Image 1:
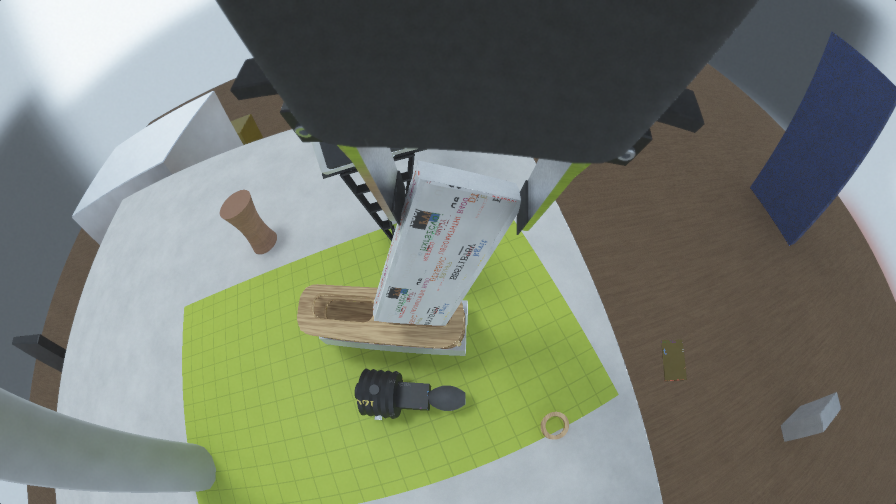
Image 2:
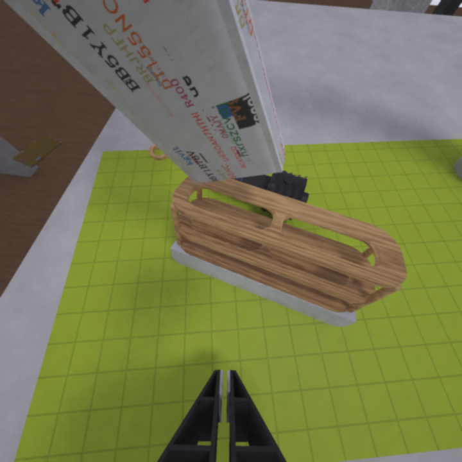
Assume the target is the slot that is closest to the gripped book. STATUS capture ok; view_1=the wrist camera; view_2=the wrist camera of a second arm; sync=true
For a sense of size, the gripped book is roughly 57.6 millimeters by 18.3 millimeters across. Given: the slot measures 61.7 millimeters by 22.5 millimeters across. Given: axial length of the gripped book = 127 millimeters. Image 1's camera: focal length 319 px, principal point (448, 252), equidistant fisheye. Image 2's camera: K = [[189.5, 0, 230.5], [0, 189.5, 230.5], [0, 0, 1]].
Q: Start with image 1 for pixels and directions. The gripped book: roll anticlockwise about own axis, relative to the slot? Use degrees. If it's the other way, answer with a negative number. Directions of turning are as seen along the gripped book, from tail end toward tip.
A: 8.0
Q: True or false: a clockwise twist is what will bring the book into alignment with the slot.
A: True
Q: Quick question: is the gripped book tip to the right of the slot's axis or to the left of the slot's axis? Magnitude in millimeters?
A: 1 mm right
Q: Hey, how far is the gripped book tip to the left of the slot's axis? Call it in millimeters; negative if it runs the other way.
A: -1
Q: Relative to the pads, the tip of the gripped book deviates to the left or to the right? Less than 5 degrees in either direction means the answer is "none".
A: left
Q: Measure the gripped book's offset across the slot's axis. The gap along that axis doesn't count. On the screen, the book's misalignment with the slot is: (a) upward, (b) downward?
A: (b) downward
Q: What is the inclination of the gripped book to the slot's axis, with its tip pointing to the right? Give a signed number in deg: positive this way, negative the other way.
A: -23.9
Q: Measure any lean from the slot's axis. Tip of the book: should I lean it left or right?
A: Right.
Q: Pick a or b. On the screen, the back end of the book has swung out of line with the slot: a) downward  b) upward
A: b
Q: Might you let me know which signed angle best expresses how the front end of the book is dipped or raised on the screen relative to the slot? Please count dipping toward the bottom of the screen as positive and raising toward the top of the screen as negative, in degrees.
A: +24.3°
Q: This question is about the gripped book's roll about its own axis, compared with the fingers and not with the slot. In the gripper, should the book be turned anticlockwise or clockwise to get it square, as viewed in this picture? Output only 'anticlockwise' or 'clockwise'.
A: clockwise
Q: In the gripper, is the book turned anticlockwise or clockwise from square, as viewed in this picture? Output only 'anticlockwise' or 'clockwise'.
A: anticlockwise
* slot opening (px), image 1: (414, 313)
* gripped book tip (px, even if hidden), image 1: (409, 314)
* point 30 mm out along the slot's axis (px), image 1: (407, 307)
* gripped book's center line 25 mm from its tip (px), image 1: (417, 296)
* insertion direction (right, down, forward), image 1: [0.09, 0.32, 0.94]
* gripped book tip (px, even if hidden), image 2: (236, 166)
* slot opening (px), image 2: (231, 204)
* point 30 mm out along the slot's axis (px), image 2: (236, 167)
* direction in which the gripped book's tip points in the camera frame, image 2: [0.42, 0.33, 0.85]
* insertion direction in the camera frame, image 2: [-0.11, 0.62, 0.77]
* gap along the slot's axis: 27 mm
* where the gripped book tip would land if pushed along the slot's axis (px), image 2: (231, 200)
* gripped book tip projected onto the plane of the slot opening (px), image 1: (415, 318)
